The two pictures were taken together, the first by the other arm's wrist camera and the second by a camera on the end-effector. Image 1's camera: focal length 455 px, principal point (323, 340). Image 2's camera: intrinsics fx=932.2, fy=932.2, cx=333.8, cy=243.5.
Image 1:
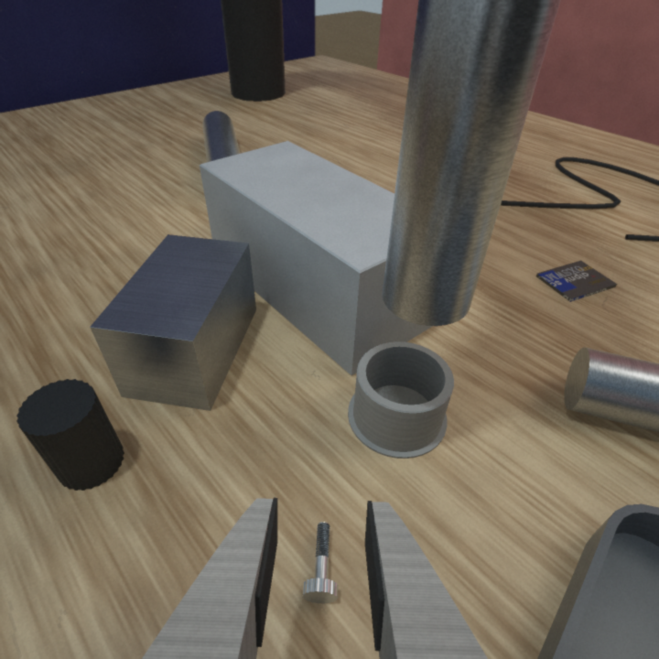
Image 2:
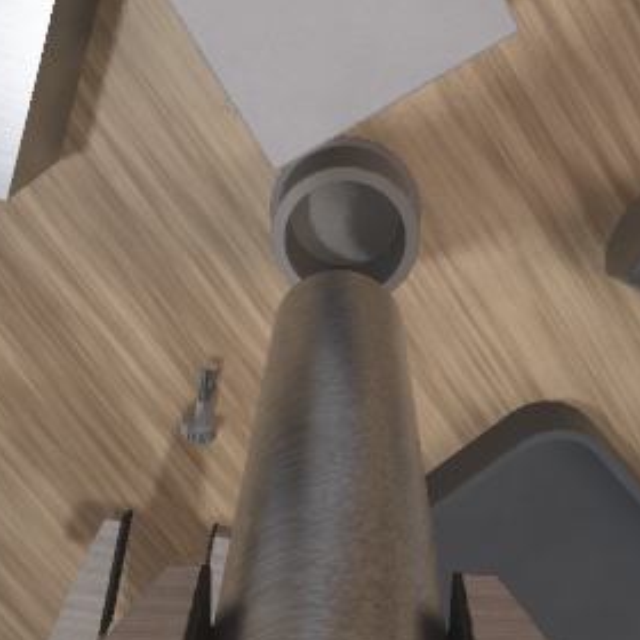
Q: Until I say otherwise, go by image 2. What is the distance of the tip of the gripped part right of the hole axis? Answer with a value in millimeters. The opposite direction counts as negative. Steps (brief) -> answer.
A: Tip at (338, 331), hole at (345, 239)
Gap along the axis ≈ 37.8 mm
Pushed straight in, it lands at (340, 264)
Its miss has a component of 4.2 px left
Scale that way ≈ 4.45 px/mm
Offset = 4.2 / 4.45 = 0.9 mm
Final answer: -0.9

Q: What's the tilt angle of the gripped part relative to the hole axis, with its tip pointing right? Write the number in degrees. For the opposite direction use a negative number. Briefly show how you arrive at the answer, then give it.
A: Tip at (338, 331)
50 mm back along its center line: (334, 476)
If it were straight, that would be at (334, 478)
The difference has a component of 0.1 px left
At about 7.34 px/mm, that's 0.1 / 7.34 = 0.0 mm
Its rear end leans asin(0.0 / 50) = 0° that way
Final answer: 0

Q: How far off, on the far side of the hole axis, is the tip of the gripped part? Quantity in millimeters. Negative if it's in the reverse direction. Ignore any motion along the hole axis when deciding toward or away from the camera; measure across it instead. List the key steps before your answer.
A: Image 2: tip at (338, 331), hole at (345, 239)
Image 1: tip at (425, 297), hole at (405, 373)
Let g be the gap along the axis, d the offset away from image 2's camera, and s the offset to the right in image 2
s ≈ -0.9 mm
In image 2 it looks 17.1 mm out along the axis: 0.31 g + 0.95 d + 0.01 s = 17.1
In image 1 it looks 22.1 mm out along the axis: 0.69 g - 0.66 d + 0.28 s = 22.1
Solving: g = 37.8 mm, d = 5.7 mm
Final answer: 5.7
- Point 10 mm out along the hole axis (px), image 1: (409, 353)
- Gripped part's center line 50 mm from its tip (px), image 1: (466, 103)
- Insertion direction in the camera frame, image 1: [-0.01, 0.73, 0.68]
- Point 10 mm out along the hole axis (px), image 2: (344, 254)
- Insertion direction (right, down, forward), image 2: [0.02, -0.31, 0.95]
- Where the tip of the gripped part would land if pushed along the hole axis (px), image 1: (407, 386)
